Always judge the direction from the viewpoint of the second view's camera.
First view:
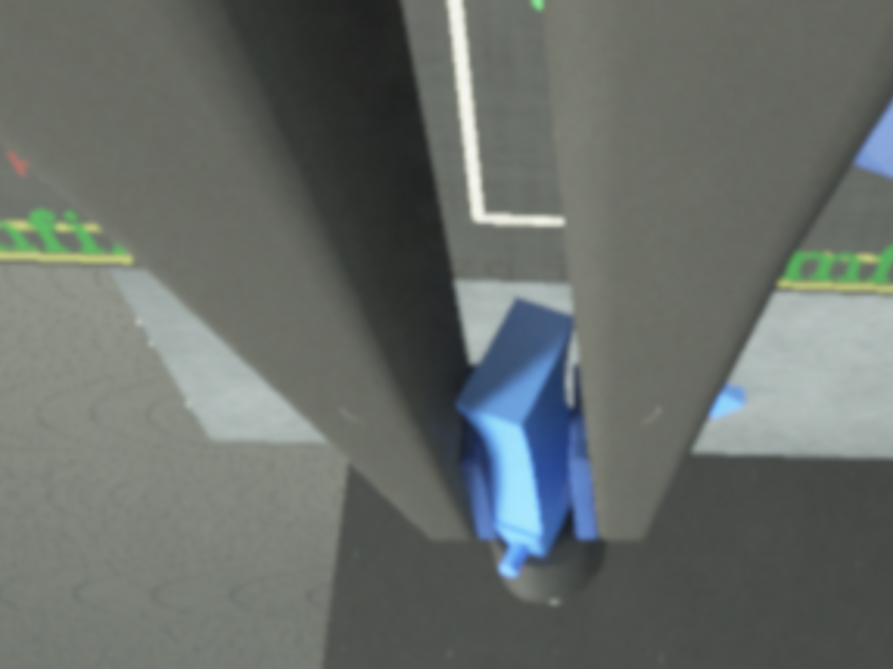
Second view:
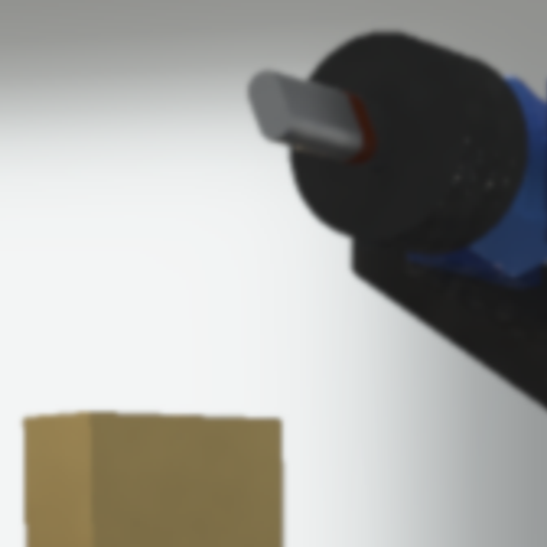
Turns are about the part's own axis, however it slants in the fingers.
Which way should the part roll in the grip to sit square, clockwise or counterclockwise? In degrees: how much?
clockwise, 21 degrees
